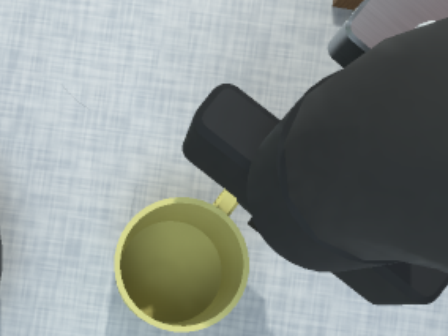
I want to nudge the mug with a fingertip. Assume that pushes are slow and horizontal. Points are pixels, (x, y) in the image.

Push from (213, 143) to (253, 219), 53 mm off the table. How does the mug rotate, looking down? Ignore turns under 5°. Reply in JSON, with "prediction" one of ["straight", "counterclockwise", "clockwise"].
{"prediction": "clockwise"}
